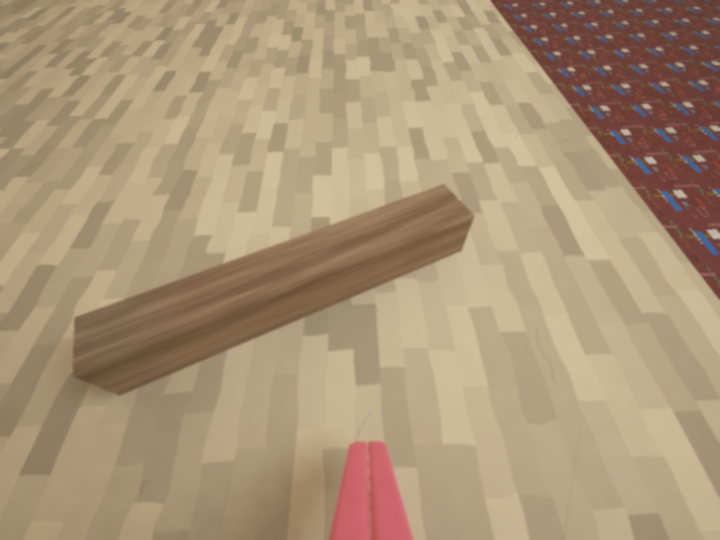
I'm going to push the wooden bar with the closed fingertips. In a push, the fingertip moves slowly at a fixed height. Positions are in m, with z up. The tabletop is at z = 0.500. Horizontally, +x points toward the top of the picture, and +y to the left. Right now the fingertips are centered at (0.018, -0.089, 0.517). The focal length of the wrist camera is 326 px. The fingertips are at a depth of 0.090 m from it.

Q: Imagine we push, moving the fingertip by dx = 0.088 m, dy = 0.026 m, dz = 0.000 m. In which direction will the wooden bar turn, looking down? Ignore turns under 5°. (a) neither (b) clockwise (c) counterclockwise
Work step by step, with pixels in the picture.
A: The push goes from (367, 447) to (303, 216).
In the picture, it goes mostly up.
The center of mass is at (298, 278). Projected to the push's height, it's at (295, 270).
The push's line passes right of the center of mass.
Pushing up, right of the center of mass, turns it counterclockwise.
Answer: c
